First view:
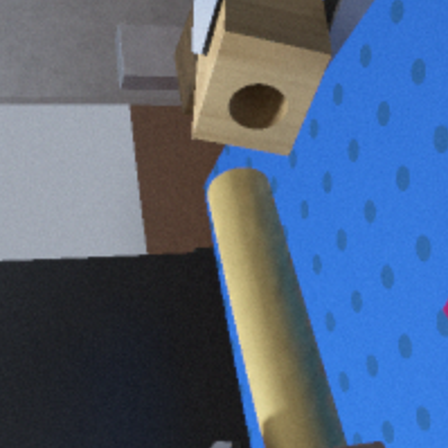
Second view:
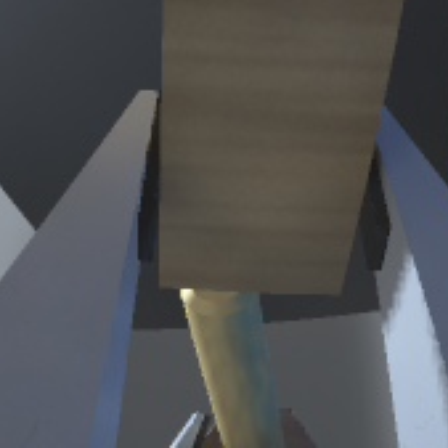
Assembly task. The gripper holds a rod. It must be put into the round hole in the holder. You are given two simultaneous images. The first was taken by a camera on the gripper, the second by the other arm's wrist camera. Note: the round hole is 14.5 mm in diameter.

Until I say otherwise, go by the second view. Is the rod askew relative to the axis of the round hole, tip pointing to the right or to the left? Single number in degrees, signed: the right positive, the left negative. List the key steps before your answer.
Tip at [217, 281]
50 mm back along its center line: [247, 415]
If it were straight, that would be at [206, 409]
The difference has a component of 40.5 px to the right
At about 4.57 px/mm, that's 40.5 / 4.57 = 8.9 mm
Its tail end leans asin(8.9 / 50) = 10° that way, so its tip points to the left
=> -10
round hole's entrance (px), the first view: [257, 107]
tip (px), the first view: [237, 183]
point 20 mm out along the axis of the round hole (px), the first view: [259, 163]
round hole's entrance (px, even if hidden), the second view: [254, 197]
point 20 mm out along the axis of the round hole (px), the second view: [245, 273]
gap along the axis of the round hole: 25.4 mm
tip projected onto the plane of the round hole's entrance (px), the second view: [224, 187]
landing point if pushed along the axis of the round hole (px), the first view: [237, 109]
